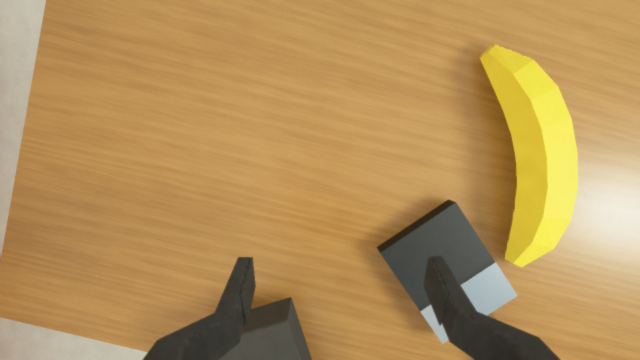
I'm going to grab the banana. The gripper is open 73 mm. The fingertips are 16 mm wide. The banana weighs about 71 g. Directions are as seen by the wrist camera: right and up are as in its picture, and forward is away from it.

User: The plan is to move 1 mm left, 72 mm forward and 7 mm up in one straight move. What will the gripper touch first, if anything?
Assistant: The paintbrush
